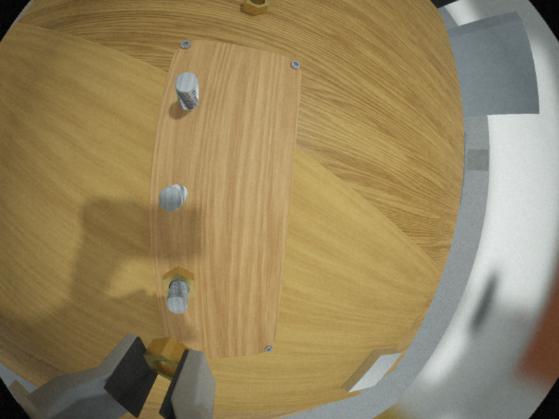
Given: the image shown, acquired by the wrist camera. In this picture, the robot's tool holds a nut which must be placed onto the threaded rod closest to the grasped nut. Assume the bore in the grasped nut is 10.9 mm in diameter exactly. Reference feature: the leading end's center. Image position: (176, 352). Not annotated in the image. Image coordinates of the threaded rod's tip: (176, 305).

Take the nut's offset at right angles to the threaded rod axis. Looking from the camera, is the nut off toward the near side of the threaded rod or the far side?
Far side

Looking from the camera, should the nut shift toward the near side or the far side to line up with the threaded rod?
Near side

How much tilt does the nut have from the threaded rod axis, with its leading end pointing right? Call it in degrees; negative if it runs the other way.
18.2

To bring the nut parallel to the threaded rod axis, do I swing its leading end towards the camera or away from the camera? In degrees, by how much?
Away, 9.6°

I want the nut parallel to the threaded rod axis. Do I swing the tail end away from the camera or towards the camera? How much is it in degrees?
Towards, 9.6°

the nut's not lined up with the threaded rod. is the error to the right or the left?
to the right

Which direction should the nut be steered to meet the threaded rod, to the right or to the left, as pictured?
It should be steered to the left.
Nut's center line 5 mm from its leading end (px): (171, 362)
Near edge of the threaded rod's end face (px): (177, 297)
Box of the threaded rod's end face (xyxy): [166, 297, 187, 314]
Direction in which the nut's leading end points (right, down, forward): [-0.02, -0.22, 0.98]
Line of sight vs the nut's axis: 59.8°
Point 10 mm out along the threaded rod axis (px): (175, 319)

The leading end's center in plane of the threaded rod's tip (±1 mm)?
No
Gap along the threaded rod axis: 25 mm
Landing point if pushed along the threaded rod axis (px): (178, 312)
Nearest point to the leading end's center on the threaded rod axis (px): (173, 345)
